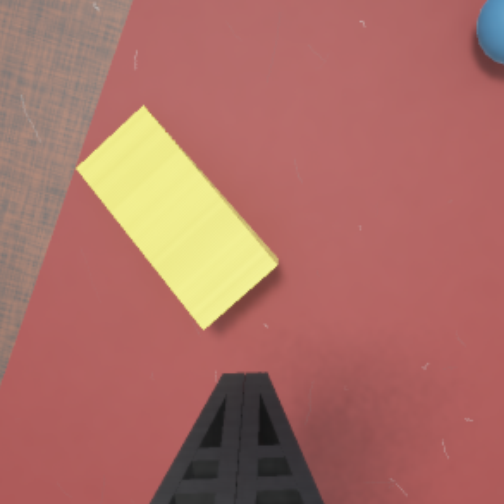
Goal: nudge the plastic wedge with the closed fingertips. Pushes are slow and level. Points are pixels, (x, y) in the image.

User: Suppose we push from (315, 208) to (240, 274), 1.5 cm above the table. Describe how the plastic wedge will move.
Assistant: It slides, and turns clockwise by about 35° (seen from above).
